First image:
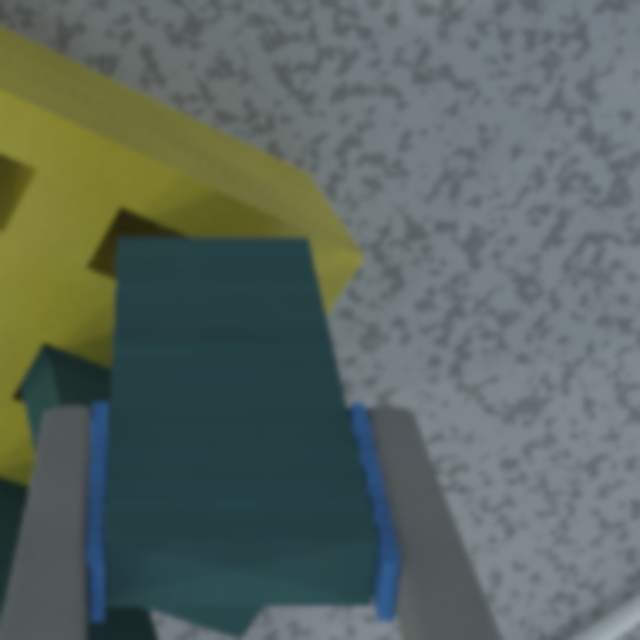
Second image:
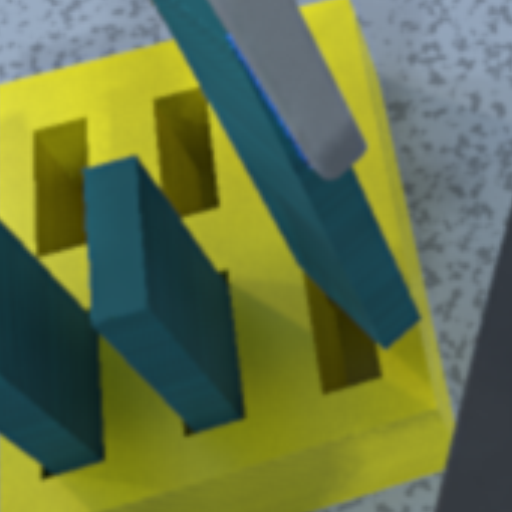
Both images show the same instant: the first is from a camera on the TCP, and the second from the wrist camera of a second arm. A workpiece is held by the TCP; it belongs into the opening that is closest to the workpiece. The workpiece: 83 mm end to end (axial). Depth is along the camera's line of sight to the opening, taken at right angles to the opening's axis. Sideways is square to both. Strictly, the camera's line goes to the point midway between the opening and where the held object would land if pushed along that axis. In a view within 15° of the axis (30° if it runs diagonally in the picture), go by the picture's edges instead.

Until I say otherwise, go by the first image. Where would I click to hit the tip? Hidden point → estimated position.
(212, 263)
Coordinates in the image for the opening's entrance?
(190, 275)
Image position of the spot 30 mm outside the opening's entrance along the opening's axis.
(232, 368)
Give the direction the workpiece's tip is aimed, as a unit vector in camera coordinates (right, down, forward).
[0.01, -0.49, 0.87]
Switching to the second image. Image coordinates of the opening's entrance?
(339, 310)
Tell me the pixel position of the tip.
(359, 292)
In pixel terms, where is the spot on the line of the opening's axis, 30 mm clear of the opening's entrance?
(302, 243)
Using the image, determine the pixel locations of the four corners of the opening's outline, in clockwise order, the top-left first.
(298, 248), (354, 232), (382, 377), (322, 395)
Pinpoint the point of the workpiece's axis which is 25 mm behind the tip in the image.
(320, 216)
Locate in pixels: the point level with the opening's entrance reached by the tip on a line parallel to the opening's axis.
(364, 302)
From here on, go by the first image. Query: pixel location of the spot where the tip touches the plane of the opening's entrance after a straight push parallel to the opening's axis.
(205, 248)
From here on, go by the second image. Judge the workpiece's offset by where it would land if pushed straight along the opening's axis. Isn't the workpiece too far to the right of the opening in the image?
Yes
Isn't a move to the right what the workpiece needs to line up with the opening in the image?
No
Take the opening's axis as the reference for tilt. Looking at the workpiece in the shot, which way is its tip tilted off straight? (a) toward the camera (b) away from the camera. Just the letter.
a
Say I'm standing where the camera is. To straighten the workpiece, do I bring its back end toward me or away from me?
Toward
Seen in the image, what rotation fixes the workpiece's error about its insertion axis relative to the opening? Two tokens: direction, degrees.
clockwise 29.1
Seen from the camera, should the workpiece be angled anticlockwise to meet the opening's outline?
No
